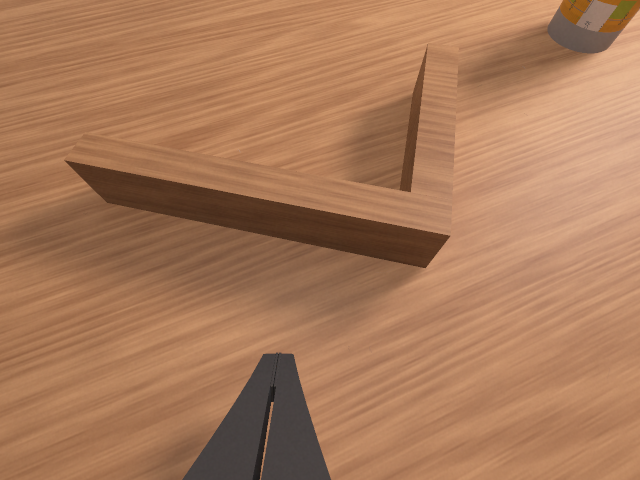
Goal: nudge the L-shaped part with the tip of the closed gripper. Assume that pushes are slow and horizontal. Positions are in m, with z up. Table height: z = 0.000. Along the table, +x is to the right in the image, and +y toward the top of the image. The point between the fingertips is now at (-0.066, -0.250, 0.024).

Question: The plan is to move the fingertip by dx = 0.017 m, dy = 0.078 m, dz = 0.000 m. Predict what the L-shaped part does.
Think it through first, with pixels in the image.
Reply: The push goes from (279, 359) to (325, 182).
In the image, it goes mostly up.
The center of mass is at (329, 173). Projected to the push's height, it's at (330, 164).
The push's line passes through the center of mass.
Pushing up, through the center of mass, slides it with almost no turn.
Answer: It slides along with almost no turn.
